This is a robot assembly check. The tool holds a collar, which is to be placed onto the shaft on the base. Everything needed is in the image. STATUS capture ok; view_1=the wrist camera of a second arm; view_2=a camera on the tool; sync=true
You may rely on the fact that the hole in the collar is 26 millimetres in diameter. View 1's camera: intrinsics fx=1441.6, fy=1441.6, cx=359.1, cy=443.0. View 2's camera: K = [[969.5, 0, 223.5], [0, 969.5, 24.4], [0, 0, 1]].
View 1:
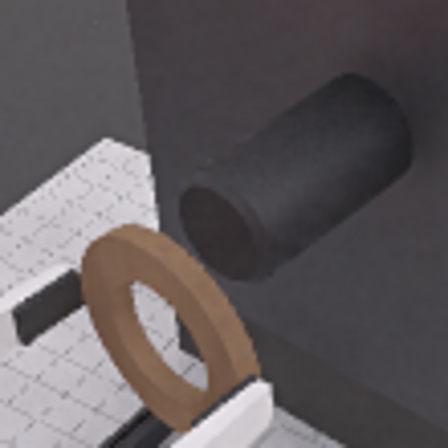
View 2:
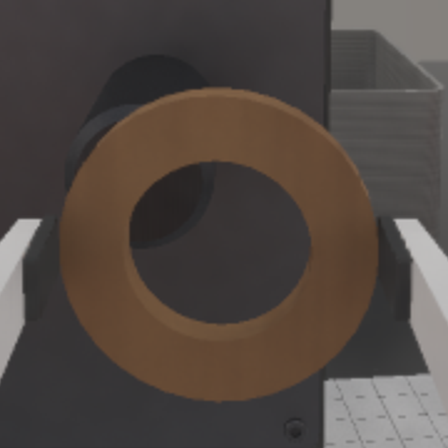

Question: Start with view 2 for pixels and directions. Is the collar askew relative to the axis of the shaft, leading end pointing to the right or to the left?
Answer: right
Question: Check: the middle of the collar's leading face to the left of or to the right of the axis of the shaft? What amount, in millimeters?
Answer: right, 13.6 mm
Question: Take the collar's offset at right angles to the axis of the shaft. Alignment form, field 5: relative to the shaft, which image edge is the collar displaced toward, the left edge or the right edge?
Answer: Right edge
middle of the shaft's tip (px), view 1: [217, 234]
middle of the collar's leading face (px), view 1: [180, 330]
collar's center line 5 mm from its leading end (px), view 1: [159, 343]
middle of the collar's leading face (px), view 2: [219, 238]
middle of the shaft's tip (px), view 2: [138, 181]
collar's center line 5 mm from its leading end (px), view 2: [217, 252]
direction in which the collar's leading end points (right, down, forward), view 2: [0.06, -0.15, 0.99]
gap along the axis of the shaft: 24.6 mm
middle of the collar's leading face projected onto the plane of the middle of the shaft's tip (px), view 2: [220, 183]
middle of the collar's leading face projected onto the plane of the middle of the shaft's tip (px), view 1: [269, 263]
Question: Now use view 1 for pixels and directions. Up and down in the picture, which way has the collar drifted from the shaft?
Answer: Down
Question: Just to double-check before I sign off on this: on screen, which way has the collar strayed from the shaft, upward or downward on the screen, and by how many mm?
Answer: Downward, 10.4 mm
